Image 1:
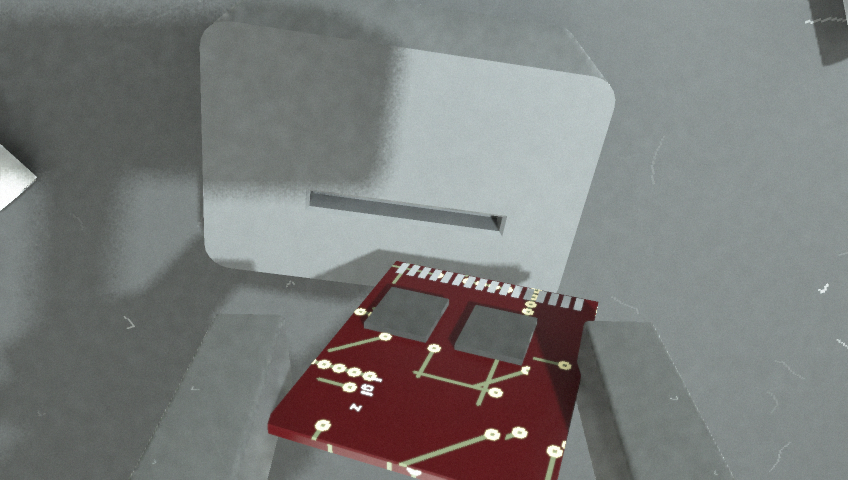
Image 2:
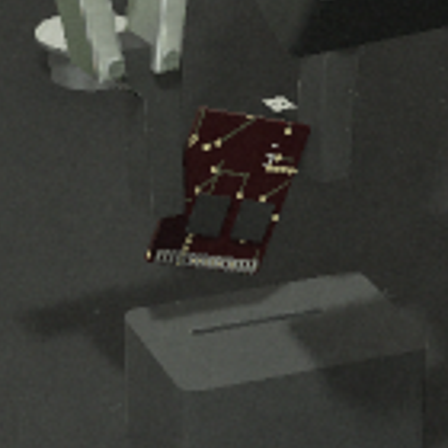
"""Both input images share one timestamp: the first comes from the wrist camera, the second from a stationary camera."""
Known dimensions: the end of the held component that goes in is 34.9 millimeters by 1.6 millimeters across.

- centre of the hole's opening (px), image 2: [257, 319]
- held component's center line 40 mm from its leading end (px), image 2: [251, 129]
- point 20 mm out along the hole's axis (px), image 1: [402, 272]
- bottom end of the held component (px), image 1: [492, 283]
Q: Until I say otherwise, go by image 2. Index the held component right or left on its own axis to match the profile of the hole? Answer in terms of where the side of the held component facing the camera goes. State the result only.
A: left
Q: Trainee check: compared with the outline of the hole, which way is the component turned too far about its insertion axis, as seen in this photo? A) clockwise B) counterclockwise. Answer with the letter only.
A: B
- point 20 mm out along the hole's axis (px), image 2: [258, 252]
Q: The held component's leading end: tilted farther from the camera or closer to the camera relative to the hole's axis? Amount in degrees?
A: closer, 6.8°
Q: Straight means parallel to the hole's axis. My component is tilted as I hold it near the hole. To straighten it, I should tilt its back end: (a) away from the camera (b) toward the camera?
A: b
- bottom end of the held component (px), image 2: [201, 267]
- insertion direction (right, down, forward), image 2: [-0.05, 0.89, 0.46]
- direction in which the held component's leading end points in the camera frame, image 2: [-0.36, 0.88, 0.30]
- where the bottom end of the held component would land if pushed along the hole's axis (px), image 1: [485, 231]
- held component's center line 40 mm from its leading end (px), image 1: [407, 447]
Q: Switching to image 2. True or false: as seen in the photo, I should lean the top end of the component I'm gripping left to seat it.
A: True
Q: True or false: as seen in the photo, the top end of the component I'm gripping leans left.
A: False
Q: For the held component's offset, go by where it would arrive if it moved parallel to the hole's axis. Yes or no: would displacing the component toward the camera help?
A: No
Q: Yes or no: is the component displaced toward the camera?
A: Yes
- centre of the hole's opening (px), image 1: [406, 213]
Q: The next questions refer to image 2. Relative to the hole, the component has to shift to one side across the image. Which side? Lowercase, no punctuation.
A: right
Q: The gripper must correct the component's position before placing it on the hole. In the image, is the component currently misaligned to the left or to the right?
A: To the left
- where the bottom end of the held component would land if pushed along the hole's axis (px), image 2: [201, 326]
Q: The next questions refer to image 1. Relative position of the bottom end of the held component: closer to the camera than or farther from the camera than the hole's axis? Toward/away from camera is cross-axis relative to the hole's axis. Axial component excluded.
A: farther
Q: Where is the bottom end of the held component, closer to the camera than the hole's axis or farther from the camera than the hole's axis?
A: farther
